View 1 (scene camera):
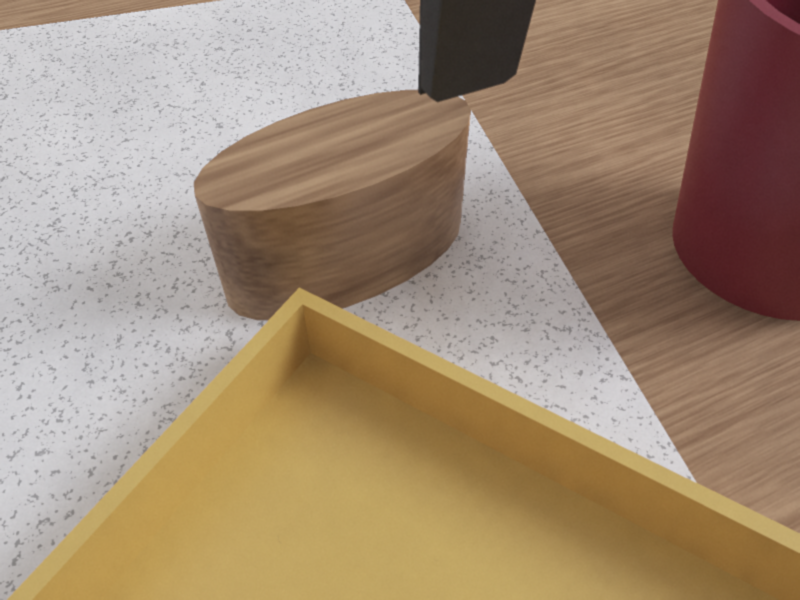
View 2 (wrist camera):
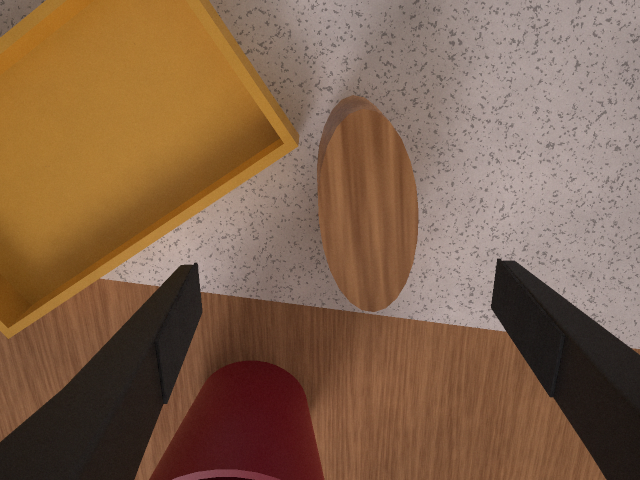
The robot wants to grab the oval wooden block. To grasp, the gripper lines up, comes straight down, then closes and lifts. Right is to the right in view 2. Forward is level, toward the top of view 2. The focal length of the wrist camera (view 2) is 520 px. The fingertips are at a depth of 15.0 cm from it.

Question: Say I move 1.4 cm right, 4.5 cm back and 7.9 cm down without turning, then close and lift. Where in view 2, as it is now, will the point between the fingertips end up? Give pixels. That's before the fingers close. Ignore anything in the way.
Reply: (363, 295)

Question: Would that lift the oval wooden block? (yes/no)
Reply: no
